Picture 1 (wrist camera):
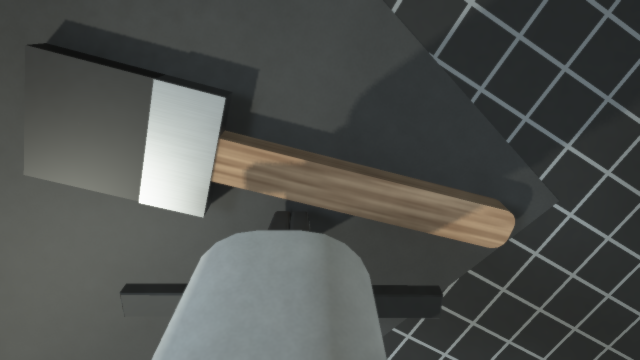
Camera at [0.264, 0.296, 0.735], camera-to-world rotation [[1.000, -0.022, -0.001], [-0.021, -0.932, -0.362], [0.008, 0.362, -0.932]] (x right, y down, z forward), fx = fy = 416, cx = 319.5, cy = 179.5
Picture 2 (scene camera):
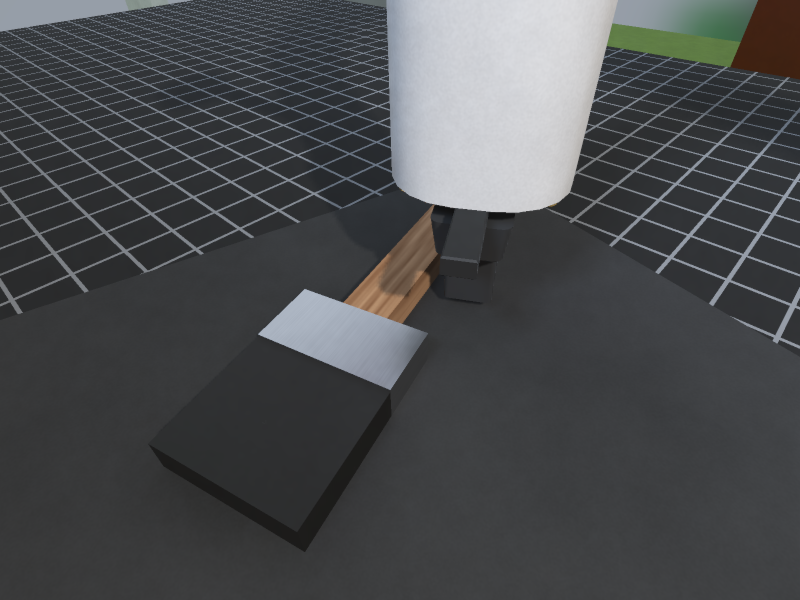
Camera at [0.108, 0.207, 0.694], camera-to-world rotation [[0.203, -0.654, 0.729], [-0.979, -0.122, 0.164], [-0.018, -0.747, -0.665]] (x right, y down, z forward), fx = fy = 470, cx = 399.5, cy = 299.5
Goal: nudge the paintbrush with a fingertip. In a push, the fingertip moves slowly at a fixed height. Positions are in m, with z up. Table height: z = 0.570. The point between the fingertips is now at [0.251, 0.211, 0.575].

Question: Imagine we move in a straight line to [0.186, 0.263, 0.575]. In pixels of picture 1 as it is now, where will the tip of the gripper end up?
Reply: [118, 114]

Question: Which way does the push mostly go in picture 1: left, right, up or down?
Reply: left

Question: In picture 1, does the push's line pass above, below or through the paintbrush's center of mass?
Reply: Below it

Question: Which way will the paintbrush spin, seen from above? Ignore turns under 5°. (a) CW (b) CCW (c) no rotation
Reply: a
